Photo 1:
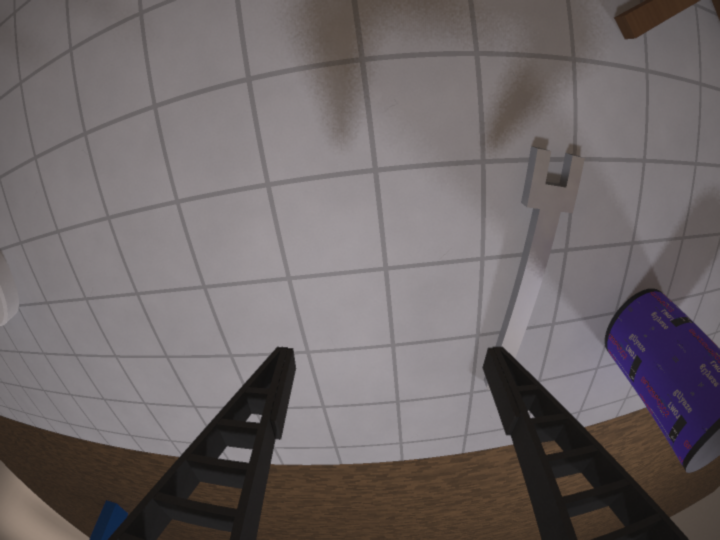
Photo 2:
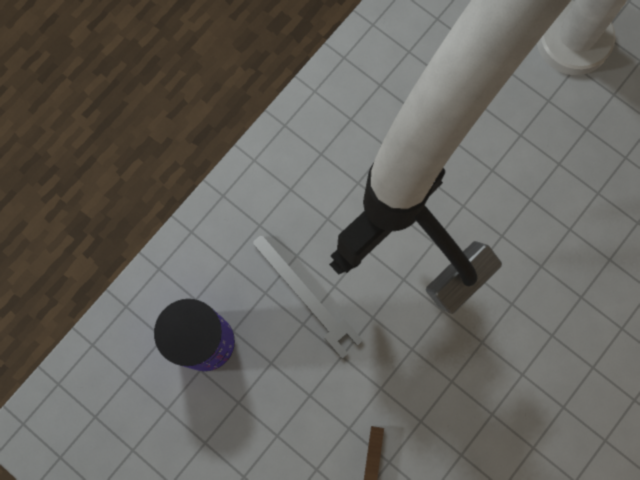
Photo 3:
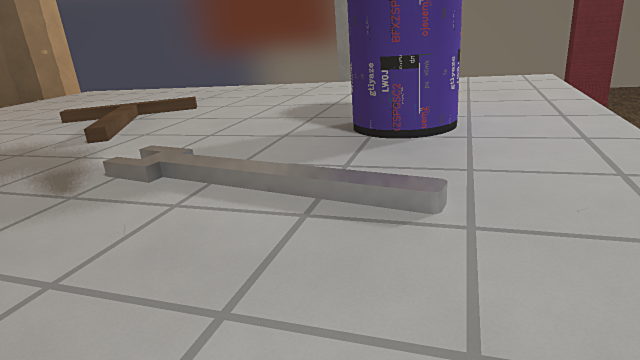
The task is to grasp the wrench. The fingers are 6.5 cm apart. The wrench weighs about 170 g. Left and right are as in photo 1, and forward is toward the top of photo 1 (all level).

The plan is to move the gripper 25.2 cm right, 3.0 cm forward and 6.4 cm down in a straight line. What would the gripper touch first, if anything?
Nothing
